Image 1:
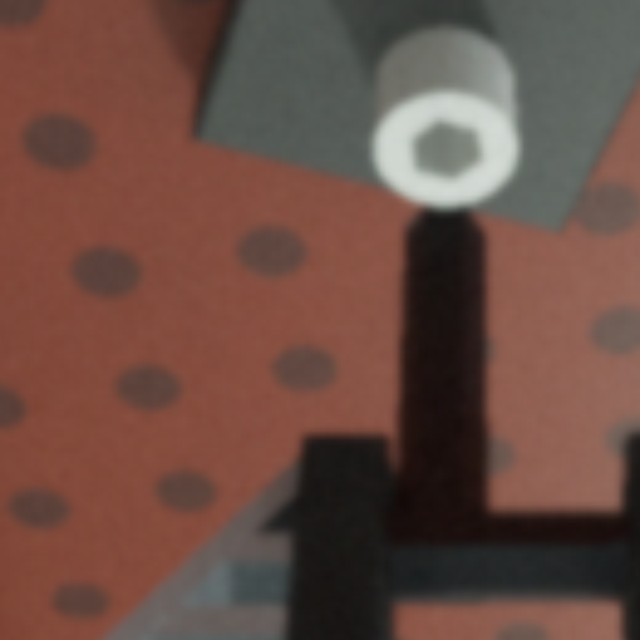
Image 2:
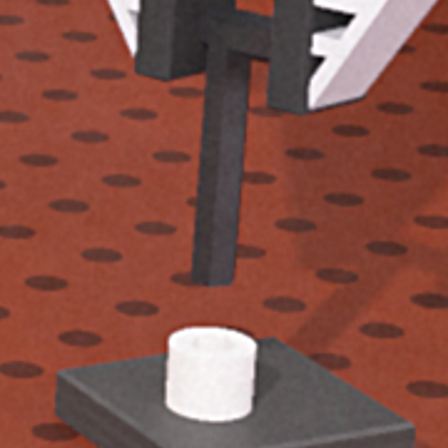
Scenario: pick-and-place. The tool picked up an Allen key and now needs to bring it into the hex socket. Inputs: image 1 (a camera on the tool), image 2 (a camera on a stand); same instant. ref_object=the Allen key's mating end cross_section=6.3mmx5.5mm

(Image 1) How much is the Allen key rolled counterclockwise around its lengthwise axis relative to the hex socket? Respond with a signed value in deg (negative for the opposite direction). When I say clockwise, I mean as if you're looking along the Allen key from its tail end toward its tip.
20
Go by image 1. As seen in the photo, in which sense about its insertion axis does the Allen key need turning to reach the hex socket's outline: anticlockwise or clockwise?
clockwise
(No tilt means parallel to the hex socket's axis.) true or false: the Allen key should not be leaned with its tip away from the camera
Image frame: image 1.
true
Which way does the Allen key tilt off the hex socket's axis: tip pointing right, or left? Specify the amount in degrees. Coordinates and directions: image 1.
2° right
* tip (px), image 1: [445, 230]
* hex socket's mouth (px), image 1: [446, 150]
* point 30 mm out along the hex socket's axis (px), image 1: [455, 425]
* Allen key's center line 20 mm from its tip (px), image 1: [442, 408]
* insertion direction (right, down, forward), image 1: [-0.04, -0.72, 0.70]
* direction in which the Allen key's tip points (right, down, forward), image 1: [-0.01, -0.68, 0.74]
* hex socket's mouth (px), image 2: [212, 343]
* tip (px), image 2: [212, 281]
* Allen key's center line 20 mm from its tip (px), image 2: [223, 135]
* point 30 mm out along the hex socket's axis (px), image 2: [226, 130]
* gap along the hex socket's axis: 9.0 mm
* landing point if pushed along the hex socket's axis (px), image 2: [208, 344]
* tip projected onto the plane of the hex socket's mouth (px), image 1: [442, 155]
